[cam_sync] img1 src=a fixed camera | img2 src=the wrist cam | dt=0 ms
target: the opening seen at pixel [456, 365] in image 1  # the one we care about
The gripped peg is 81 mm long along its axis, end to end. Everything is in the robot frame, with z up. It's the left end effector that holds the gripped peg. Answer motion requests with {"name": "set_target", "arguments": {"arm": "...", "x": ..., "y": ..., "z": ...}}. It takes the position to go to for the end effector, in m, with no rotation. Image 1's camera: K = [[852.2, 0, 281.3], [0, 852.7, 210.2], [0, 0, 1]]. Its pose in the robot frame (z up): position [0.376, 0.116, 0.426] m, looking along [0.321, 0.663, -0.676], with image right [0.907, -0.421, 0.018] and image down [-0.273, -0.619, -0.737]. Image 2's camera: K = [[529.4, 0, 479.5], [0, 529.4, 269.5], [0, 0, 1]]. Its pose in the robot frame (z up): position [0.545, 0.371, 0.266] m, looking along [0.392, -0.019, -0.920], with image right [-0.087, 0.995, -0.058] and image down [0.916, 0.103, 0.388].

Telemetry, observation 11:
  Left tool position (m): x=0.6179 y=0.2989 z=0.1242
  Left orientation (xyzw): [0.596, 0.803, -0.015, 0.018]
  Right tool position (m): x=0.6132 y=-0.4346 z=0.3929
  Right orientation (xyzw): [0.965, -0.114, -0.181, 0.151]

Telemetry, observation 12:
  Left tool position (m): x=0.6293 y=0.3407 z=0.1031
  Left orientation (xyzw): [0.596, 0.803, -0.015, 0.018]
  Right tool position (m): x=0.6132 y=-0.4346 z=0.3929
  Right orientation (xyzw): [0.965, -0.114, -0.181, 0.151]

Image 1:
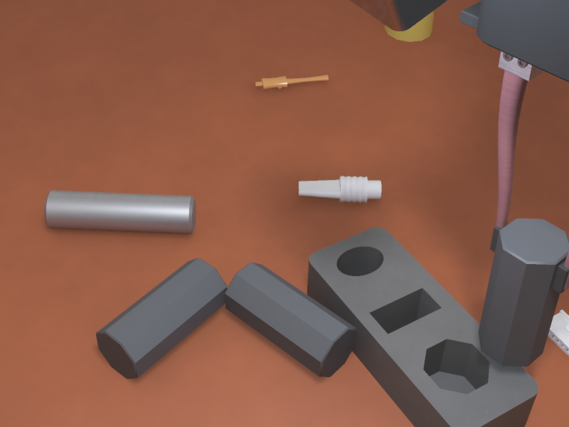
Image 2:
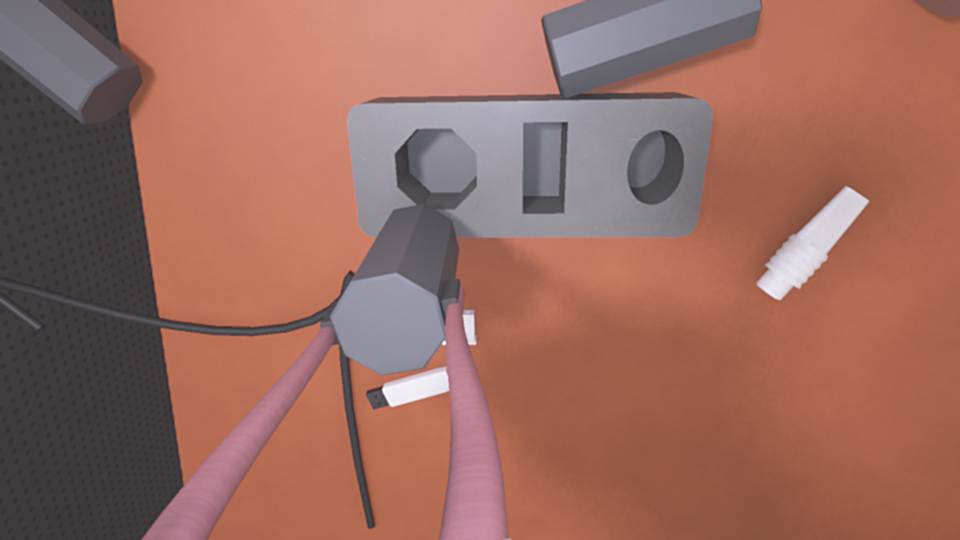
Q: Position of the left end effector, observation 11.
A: x=0.6179 y=0.2989 z=0.1242

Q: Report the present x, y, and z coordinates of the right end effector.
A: x=0.6132 y=-0.4346 z=0.3929

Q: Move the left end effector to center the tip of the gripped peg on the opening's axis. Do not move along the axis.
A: {"name": "set_target", "arguments": {"arm": "left", "x": 0.5981, "y": 0.3455, "z": 0.1031}}
